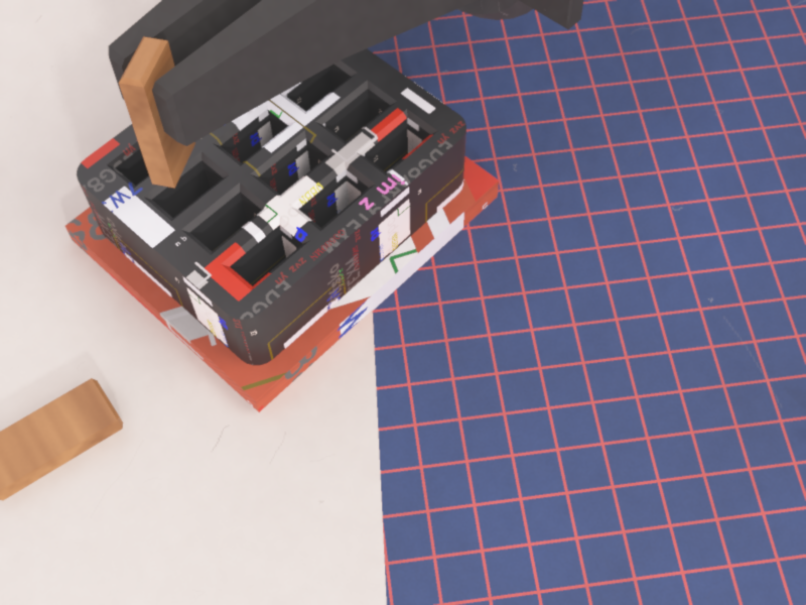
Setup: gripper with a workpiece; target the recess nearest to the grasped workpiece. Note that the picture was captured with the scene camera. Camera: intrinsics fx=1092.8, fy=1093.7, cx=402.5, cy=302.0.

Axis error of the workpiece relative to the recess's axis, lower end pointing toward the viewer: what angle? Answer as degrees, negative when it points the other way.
+3
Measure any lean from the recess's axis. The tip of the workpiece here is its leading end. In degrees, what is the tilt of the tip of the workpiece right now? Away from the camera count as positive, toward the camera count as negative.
-3°
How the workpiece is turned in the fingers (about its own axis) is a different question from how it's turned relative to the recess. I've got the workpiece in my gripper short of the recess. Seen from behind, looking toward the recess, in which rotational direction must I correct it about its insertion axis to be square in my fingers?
Clockwise
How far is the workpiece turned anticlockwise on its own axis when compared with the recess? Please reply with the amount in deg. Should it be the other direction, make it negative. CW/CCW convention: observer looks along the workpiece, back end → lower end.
+29
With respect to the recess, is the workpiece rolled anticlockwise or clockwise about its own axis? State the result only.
Anticlockwise
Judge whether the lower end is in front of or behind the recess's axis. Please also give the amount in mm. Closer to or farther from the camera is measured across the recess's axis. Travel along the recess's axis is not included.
In front, 5 mm
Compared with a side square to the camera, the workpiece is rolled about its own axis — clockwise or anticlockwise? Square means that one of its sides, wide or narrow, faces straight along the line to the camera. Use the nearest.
Clockwise
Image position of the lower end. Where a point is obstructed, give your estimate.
[174, 165]
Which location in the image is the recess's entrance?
[186, 185]
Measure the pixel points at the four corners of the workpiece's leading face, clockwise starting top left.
[176, 145], [191, 148], [173, 186], [158, 184]
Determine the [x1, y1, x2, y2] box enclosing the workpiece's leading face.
[158, 145, 191, 186]
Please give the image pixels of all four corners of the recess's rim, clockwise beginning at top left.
[150, 196], [200, 157], [222, 174], [172, 215]
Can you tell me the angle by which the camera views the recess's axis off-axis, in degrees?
38 deg
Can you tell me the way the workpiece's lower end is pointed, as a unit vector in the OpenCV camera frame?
[0.02, 0.55, 0.83]
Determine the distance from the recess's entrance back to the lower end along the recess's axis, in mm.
15 mm
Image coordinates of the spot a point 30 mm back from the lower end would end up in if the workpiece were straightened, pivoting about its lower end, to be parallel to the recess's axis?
[148, 83]
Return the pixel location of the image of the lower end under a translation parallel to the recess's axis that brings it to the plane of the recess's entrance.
[186, 202]
